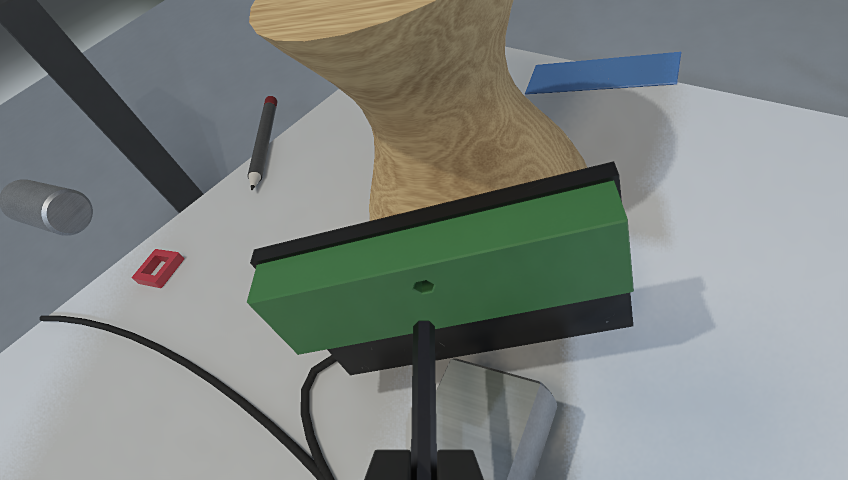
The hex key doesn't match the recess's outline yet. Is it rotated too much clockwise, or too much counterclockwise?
It's rotated too much clockwise.
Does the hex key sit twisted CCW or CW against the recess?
It sits twisted 19° CW.
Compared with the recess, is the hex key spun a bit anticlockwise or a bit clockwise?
clockwise
